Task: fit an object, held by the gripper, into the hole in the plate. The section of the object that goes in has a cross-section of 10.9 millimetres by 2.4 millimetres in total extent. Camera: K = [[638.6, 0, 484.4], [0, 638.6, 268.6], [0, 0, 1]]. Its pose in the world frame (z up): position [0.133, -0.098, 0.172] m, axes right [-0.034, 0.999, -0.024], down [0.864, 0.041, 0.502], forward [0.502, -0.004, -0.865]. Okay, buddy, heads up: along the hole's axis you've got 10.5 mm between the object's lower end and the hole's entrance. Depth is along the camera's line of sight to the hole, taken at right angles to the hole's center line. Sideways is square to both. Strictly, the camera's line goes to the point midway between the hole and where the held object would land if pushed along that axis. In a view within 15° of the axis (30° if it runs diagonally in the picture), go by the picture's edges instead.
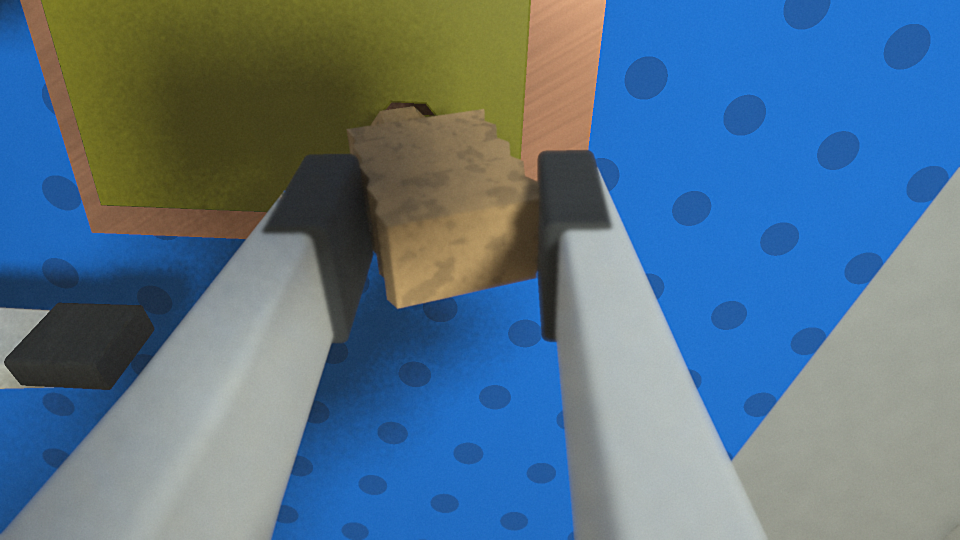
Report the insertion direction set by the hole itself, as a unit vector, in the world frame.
[0.00, 0.00, -1.00]
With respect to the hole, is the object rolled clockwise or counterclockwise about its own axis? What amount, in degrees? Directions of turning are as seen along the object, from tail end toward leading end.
4 degrees counterclockwise
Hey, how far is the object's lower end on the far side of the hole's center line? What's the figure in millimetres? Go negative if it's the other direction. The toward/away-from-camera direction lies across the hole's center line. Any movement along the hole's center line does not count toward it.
-1.8
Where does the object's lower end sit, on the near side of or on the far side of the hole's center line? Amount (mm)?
1.8 mm to the near side
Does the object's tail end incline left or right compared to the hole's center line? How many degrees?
21 degrees right
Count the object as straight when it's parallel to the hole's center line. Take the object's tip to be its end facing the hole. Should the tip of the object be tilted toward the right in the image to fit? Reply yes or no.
yes
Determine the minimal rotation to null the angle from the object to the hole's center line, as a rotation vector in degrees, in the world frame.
[20, -8, 0]
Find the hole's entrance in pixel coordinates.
[408, 110]
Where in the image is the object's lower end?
[397, 113]
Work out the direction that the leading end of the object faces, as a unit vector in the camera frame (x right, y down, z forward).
[-0.31, -0.60, 0.74]
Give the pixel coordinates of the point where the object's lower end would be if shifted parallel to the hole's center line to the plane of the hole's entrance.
[404, 99]
